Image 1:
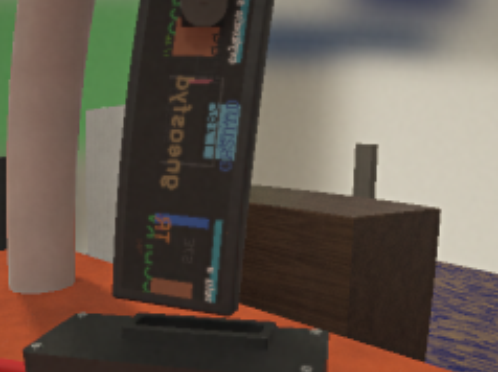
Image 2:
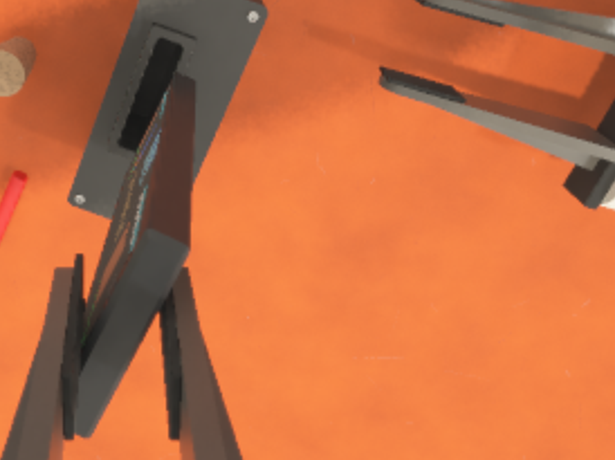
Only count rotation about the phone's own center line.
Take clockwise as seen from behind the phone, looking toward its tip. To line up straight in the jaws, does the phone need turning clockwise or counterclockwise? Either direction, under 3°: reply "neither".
counterclockwise

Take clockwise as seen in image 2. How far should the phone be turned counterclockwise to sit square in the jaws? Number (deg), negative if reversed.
24

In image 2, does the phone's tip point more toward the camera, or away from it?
away

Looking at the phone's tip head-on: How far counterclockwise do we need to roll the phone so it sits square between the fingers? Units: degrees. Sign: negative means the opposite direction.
-24
